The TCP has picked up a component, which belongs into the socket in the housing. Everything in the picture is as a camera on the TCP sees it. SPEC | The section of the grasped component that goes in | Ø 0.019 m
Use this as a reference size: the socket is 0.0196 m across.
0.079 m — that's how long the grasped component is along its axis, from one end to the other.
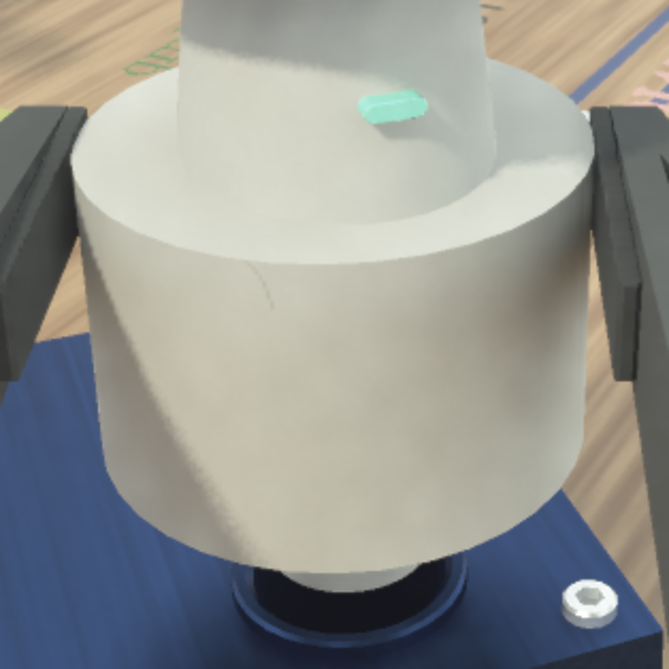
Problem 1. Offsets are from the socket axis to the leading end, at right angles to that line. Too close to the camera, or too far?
Too far.

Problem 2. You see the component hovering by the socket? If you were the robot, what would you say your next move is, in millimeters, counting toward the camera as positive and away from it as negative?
+2 mm

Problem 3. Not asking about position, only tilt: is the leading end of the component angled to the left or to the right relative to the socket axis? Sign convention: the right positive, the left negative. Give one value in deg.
-1

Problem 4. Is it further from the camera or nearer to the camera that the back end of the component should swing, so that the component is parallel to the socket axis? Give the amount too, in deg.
0°
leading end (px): (349,538)
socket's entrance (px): (349,563)
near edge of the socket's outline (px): (352,628)
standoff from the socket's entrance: 2 mm
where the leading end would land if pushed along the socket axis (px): (349,553)
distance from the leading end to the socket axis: 2 mm
